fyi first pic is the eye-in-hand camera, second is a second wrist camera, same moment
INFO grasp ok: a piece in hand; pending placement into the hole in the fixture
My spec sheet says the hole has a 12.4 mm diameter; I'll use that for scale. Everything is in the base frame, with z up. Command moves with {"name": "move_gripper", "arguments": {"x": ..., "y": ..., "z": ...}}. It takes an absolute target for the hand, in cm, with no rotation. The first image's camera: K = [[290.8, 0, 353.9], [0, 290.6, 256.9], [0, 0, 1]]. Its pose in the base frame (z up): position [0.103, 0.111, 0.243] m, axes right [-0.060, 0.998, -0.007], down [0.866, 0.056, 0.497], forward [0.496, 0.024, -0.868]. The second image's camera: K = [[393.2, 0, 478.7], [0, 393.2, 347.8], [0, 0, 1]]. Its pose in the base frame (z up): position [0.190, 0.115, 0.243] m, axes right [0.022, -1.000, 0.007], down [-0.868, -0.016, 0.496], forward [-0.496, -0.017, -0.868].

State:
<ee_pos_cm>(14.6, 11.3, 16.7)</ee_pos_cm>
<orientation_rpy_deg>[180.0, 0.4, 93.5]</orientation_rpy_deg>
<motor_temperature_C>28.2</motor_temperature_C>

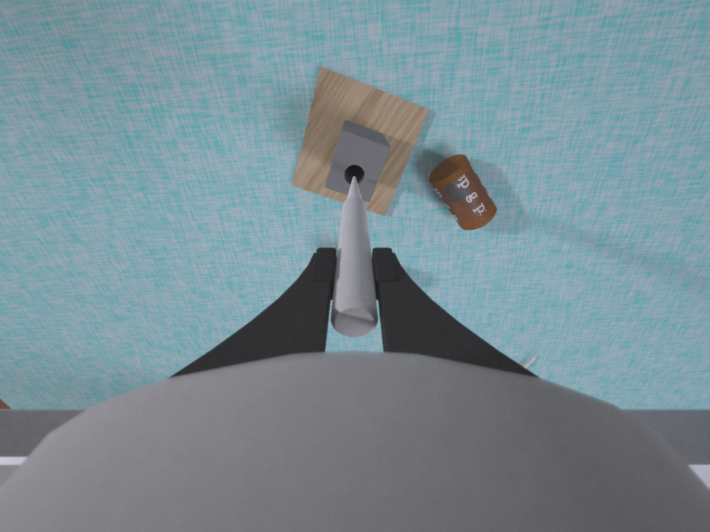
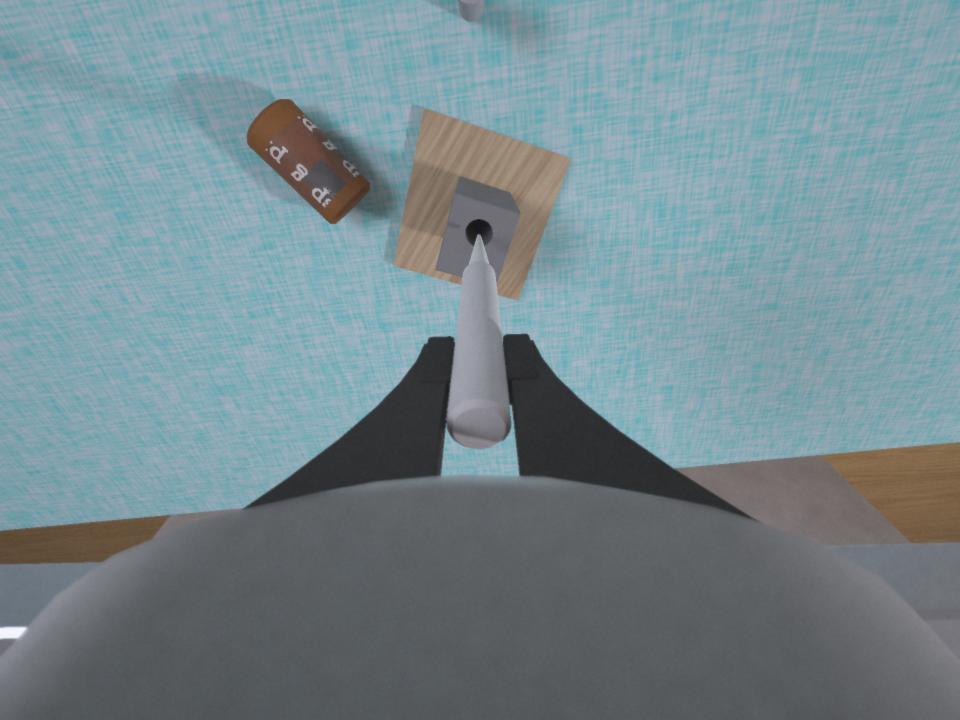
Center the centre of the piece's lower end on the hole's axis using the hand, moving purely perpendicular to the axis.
{"name": "move_gripper", "arguments": {"x": 14.6, "y": 11.3, "z": 16.7}}
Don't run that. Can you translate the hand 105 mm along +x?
{"name": "move_gripper", "arguments": {"x": 25.1, "y": 11.3, "z": 16.7}}
